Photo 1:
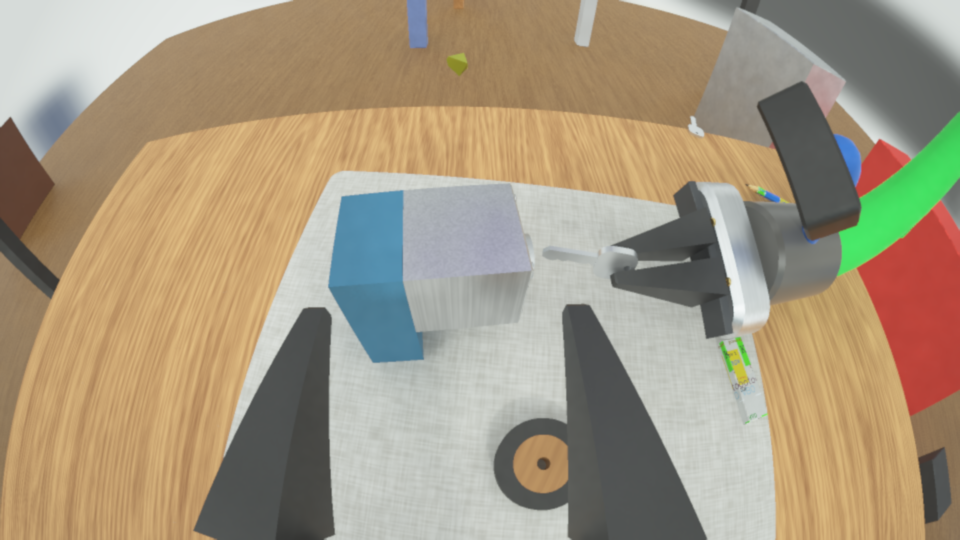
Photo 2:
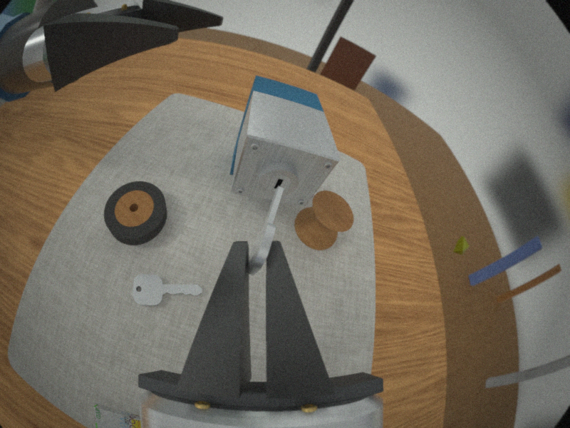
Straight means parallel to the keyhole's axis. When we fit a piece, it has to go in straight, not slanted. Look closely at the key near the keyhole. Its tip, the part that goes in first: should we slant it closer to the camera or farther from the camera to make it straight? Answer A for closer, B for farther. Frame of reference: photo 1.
A
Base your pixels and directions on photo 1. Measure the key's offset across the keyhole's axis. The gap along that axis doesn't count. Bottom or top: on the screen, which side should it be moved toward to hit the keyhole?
bottom
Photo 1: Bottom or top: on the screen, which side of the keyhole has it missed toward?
top
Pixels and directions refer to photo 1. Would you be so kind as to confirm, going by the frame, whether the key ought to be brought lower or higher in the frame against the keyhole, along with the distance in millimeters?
Lower, 1.5 mm
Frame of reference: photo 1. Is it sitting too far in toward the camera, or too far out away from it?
Too far in toward the camera
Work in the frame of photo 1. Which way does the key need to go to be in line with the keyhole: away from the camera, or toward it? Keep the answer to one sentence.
It needs to go away from the camera.
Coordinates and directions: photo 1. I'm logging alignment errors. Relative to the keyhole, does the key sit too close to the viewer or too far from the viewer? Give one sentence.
It sits too close to the viewer.
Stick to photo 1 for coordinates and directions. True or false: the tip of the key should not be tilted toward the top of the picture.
True
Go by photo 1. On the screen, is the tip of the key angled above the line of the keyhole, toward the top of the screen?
Yes
